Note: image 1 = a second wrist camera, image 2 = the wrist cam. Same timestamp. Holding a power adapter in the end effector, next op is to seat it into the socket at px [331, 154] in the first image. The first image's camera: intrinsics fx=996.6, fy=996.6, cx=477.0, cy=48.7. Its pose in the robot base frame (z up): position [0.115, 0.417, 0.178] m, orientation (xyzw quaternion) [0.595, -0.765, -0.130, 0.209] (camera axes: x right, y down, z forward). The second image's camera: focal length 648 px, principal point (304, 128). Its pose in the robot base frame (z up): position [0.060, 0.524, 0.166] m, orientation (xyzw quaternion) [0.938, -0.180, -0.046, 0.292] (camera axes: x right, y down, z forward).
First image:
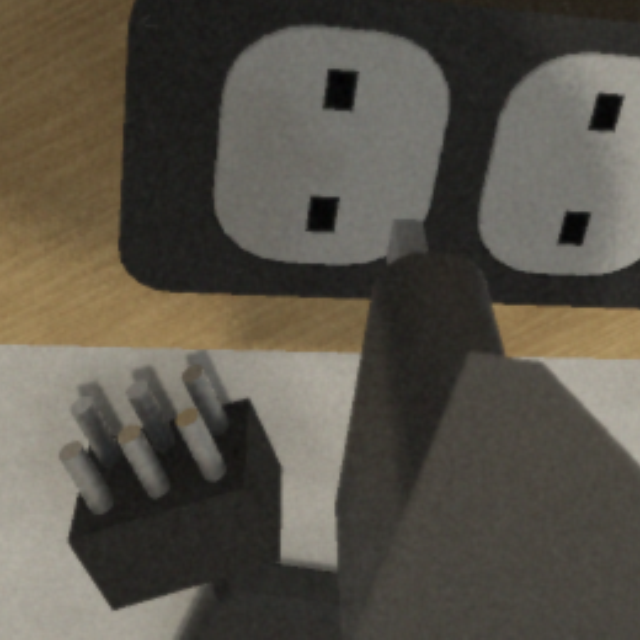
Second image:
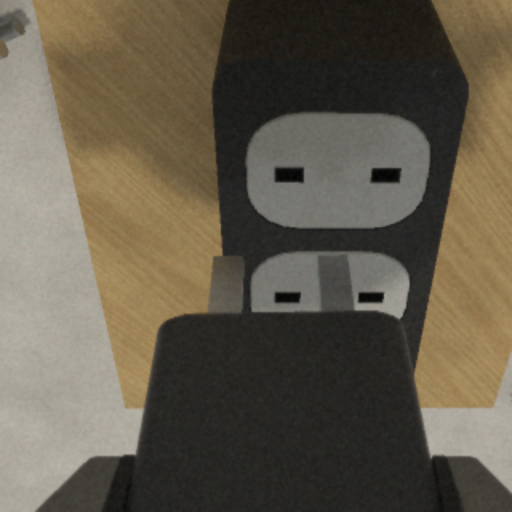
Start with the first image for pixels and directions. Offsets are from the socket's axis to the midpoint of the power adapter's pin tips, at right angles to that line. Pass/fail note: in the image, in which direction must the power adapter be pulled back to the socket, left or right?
Left
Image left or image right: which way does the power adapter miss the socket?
Image right
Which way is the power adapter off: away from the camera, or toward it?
away
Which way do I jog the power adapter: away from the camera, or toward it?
toward
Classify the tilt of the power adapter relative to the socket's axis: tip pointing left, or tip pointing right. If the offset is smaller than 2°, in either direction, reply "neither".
neither
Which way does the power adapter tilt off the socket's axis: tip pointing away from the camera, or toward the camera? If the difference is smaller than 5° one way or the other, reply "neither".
neither
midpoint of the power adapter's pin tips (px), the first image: (392, 299)
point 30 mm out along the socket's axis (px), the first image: (340, 286)
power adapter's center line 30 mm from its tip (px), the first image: (416, 469)
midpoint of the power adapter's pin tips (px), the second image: (280, 260)
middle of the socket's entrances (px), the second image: (337, 175)
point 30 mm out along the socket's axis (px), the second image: (347, 274)
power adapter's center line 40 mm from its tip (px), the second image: (283, 441)
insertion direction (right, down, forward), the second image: [-0.02, -0.56, 0.83]
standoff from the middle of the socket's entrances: 17.2 mm
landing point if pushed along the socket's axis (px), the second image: (281, 206)
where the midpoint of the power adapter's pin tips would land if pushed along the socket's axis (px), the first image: (382, 226)
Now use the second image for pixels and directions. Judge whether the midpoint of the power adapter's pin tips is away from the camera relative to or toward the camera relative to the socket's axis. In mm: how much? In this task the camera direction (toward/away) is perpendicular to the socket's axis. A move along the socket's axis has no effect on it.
away, 8.8 mm
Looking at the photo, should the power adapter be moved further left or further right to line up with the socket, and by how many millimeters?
Further right, 13.2 mm
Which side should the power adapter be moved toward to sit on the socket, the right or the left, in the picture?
right
